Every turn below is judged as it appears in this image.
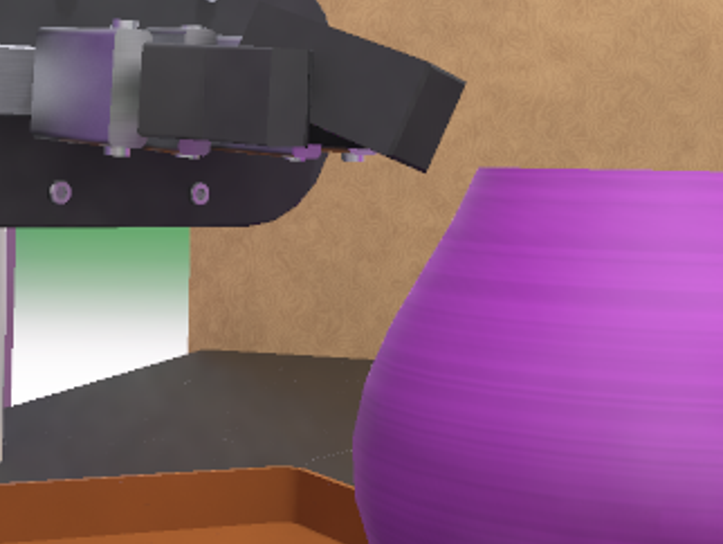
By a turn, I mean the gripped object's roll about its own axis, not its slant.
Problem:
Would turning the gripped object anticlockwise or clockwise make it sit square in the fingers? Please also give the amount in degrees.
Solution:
anticlockwise, 17 degrees
